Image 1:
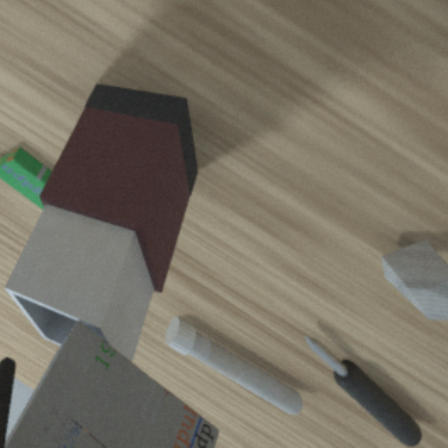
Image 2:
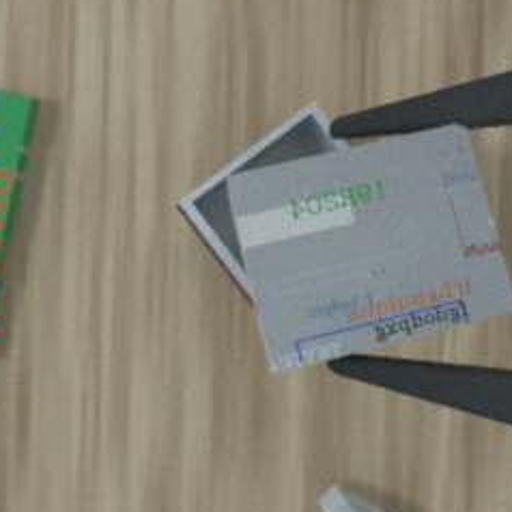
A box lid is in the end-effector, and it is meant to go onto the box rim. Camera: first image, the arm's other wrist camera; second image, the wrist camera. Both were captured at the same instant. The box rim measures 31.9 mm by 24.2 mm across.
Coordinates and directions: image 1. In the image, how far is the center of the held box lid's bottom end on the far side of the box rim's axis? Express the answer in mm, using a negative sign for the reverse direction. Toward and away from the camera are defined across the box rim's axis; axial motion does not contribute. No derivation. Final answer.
-7.0

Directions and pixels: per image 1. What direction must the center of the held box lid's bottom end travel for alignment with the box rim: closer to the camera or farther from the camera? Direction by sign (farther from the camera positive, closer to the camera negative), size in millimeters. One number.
7.0

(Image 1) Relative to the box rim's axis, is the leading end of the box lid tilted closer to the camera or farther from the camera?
Farther

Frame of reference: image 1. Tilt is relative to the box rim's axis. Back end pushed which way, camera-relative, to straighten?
Away from the camera.

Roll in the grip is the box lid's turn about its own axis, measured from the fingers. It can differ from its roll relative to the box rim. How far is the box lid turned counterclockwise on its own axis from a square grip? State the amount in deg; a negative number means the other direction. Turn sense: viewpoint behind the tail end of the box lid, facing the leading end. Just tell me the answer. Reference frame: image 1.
14

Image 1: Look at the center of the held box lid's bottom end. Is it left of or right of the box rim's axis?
Right

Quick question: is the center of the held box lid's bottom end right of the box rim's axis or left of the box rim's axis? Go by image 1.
Right

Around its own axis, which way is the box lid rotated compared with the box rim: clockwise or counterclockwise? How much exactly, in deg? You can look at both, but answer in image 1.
Clockwise, 24°
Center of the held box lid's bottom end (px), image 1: [123, 385]
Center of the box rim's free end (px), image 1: [68, 333]
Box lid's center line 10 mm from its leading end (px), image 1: [99, 436]
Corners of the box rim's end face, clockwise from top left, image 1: [4, 287], [100, 328], [127, 376], [43, 338]
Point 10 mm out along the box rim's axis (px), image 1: [49, 380]
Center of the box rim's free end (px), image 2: [285, 202]
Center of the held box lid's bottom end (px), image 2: [350, 265]
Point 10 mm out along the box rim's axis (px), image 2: [288, 199]
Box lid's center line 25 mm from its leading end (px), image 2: [370, 245]
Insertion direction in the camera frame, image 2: [-0.09, 0.01, 1.00]
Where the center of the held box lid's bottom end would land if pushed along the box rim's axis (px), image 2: [346, 264]
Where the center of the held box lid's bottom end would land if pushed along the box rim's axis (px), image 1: [131, 359]
